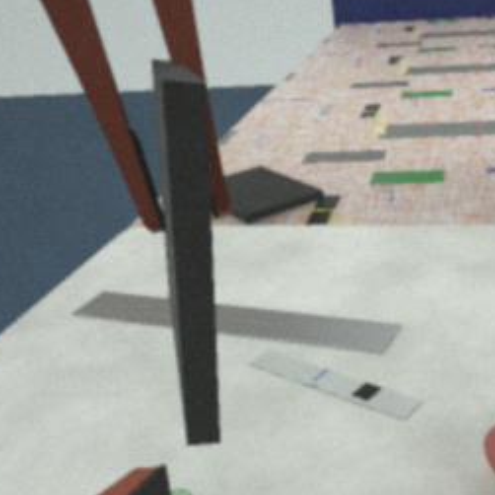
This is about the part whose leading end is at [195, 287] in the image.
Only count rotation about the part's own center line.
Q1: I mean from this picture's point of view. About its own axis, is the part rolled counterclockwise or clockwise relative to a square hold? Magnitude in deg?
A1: 15° clockwise

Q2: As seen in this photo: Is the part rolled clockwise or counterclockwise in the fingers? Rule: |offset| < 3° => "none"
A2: clockwise
